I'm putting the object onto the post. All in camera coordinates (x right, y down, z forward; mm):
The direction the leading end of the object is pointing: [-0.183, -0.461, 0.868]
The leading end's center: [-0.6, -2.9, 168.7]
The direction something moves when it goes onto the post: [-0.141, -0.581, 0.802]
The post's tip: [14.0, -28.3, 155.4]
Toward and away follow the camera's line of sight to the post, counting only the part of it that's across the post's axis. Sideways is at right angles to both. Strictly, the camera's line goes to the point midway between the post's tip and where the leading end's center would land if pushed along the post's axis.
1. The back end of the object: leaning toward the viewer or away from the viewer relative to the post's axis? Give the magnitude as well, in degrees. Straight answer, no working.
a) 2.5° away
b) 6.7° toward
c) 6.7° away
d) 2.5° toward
b
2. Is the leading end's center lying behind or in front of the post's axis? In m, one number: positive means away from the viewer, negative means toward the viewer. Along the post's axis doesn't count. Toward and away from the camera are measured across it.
0.0224
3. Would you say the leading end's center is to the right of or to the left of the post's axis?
left
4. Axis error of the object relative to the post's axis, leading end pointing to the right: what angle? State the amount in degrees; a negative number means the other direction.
-4.8
